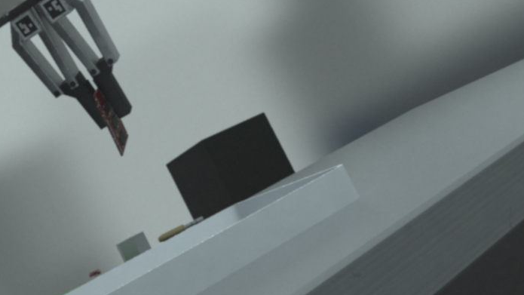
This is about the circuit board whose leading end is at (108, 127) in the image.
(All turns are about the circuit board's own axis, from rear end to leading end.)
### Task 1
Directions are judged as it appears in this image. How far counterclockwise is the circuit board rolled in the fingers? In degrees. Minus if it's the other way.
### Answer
-10.0
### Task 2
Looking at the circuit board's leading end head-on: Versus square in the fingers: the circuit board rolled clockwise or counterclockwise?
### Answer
Clockwise
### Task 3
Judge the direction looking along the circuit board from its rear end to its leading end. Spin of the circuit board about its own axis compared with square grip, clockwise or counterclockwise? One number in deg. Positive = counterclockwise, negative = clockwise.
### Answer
10.0
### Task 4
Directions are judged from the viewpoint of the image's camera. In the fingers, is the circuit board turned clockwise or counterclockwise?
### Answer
Clockwise
